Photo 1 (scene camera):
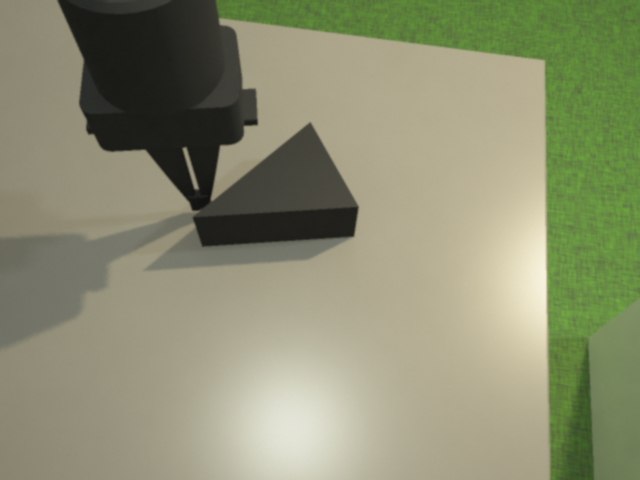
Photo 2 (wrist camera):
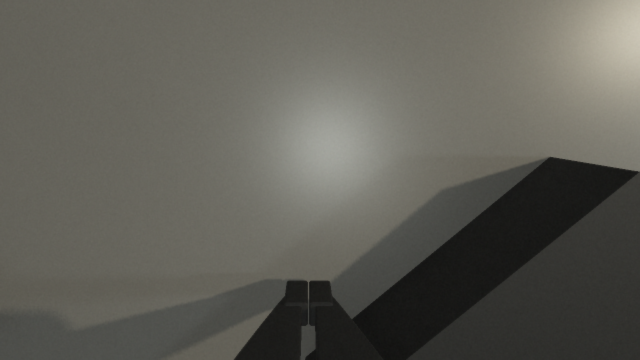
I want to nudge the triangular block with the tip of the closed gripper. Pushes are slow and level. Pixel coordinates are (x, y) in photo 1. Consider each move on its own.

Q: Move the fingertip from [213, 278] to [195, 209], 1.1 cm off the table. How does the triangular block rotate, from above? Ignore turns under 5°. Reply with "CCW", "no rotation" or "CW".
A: CW

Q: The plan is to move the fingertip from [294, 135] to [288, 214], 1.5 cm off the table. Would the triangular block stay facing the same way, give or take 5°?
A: No.

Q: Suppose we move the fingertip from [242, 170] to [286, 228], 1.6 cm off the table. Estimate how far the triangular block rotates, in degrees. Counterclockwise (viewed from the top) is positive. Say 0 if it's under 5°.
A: 29

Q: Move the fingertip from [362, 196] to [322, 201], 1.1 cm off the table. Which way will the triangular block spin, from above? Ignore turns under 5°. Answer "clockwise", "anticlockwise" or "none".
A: none

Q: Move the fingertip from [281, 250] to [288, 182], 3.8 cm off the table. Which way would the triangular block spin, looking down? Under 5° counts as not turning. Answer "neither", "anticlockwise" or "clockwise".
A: neither

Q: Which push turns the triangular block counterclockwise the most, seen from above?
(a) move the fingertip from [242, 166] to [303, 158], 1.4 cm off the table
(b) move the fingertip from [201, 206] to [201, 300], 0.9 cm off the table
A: (b)
